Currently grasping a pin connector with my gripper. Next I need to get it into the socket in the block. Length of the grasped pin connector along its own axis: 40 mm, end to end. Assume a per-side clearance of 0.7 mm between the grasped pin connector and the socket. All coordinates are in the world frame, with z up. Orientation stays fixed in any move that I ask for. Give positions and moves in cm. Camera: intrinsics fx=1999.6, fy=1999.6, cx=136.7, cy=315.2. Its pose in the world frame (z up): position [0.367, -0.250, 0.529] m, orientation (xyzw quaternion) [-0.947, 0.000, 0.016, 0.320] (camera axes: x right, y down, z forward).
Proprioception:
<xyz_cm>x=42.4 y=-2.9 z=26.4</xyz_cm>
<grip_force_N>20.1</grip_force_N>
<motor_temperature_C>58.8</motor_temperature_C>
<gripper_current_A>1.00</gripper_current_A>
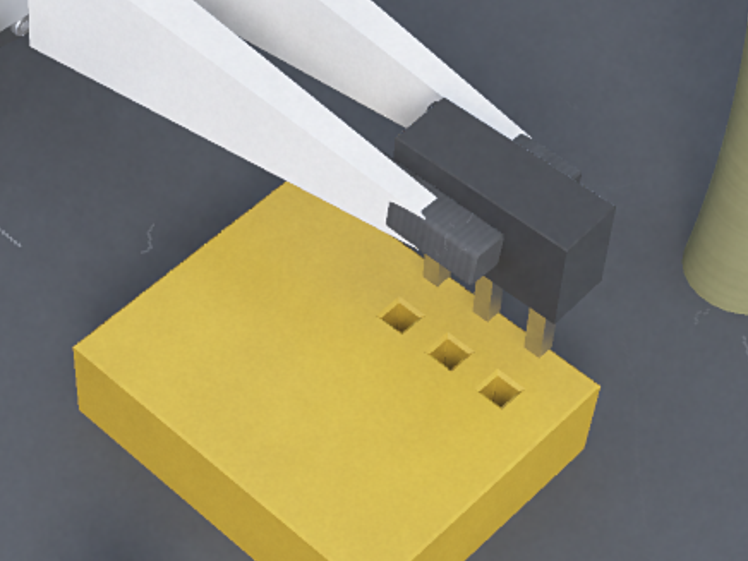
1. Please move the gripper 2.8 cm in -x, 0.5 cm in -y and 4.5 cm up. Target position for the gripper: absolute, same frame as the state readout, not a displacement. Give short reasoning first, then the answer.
Now at x=42.4 y=-2.9 z=26.4
Move by x=-2.8 y=-0.5 z=4.5
x: 42.4 - 2.8 = 39.6
y: -2.9 - 0.5 = -3.4
z: 26.4 + 4.5 = 30.9
Final answer: x=39.6 y=-3.4 z=30.9
